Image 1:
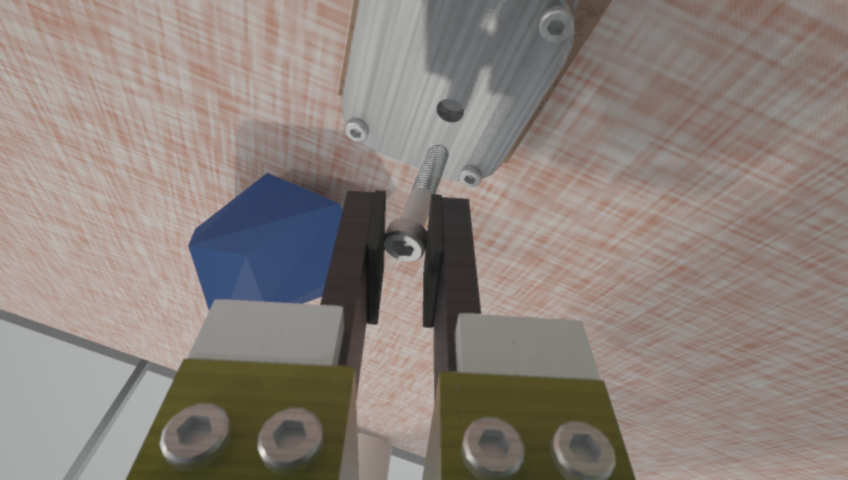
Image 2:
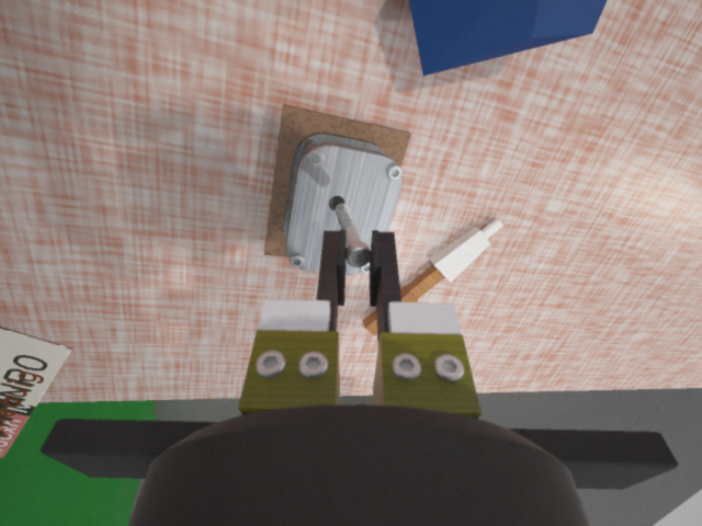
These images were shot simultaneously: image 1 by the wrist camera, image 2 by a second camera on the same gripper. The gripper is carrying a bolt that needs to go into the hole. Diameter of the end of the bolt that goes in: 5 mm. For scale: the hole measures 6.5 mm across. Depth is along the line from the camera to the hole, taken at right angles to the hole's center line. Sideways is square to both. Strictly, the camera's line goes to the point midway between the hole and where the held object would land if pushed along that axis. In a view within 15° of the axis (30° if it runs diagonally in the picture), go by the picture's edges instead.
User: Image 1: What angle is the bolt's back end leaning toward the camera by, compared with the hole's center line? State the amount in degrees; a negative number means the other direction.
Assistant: 6.6
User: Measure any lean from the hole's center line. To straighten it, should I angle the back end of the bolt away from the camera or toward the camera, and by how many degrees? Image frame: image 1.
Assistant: Away from the camera, 6.6 degrees
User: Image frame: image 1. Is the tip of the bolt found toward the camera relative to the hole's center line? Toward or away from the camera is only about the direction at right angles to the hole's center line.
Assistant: No
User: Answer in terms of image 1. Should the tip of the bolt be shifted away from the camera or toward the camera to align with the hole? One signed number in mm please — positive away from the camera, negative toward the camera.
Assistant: -2
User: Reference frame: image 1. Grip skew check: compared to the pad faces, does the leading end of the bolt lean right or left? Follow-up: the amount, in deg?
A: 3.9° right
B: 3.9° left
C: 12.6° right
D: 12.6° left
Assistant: C
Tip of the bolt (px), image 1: (438, 152)
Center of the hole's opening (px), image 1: (450, 110)
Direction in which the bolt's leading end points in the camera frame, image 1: [0.24, -0.70, 0.67]
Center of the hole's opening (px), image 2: (336, 203)
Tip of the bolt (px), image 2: (341, 209)
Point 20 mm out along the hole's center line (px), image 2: (346, 225)
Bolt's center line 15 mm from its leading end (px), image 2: (350, 232)
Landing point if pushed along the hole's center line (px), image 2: (336, 197)
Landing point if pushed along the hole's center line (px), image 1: (449, 119)
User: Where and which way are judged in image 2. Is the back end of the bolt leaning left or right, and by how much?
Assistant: Left, 2.8°
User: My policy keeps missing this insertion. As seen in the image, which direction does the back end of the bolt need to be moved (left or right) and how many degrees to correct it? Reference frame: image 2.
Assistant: Right, 2.8 degrees
